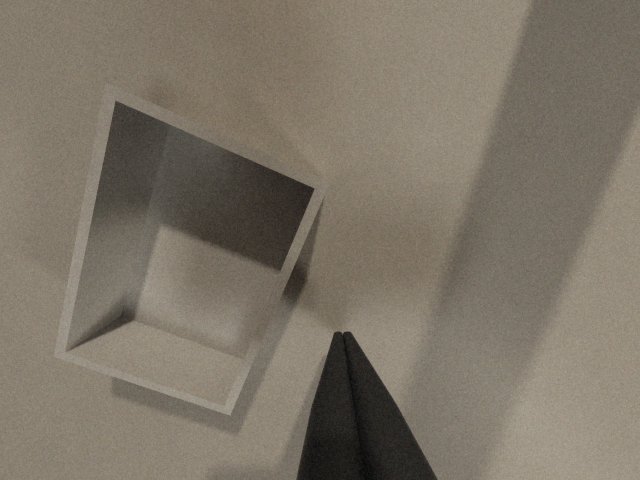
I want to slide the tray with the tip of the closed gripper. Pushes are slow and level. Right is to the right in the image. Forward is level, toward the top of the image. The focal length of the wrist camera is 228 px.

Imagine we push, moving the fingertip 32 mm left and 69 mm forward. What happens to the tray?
It slides, and turns counterclockwise by about 25° (seen from above).

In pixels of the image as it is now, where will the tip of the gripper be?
[271, 203]

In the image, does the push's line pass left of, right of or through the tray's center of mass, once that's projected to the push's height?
Right of it

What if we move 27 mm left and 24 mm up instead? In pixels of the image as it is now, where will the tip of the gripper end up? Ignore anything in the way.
[279, 385]
